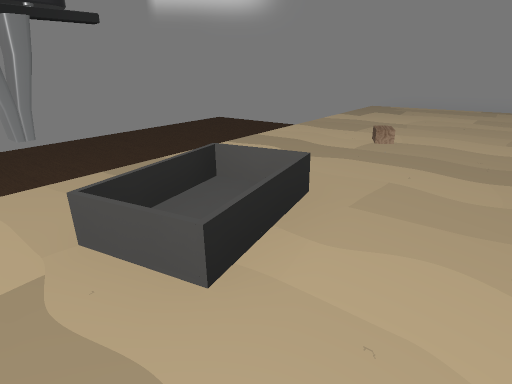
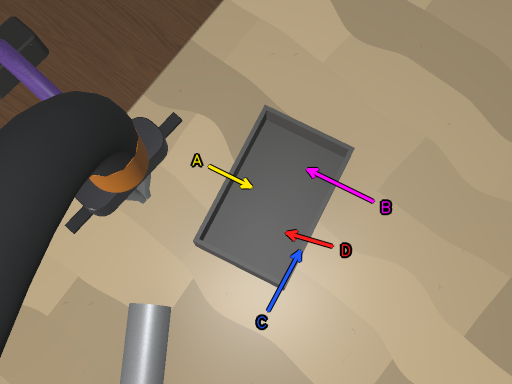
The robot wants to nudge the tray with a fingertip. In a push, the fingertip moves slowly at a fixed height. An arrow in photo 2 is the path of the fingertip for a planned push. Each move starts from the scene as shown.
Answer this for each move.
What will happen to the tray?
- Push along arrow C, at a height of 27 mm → It slides, and turns counterclockwise by about 15° (seen from above).
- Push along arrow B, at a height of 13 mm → It slides, and turns counterclockwise by about 20° (seen from above).
